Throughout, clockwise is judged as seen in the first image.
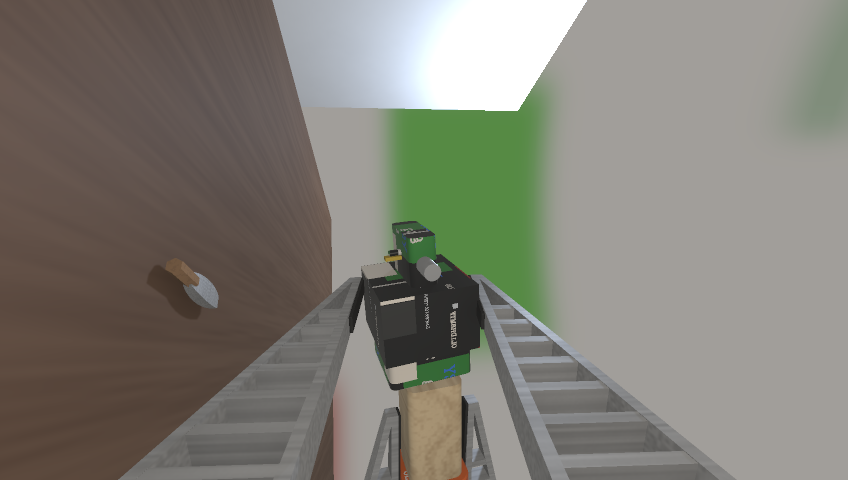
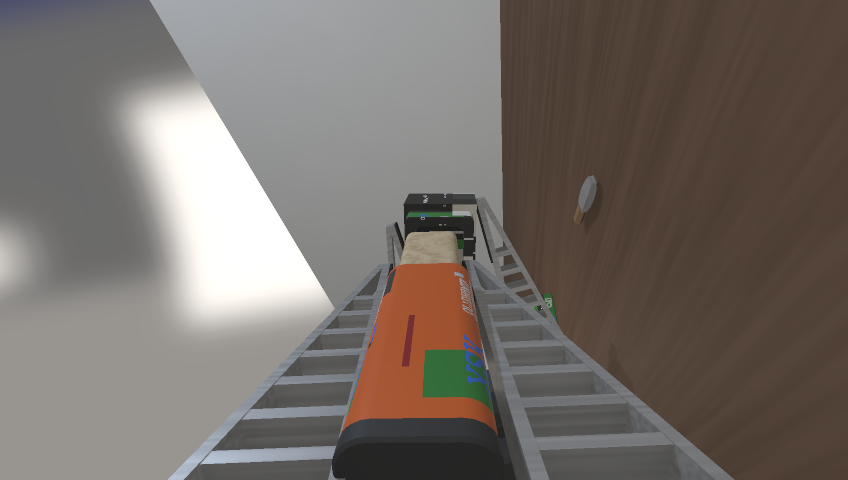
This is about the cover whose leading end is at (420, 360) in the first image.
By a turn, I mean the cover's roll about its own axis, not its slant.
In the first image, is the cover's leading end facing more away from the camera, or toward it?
away
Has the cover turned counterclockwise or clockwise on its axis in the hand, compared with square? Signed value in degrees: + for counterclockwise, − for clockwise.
17
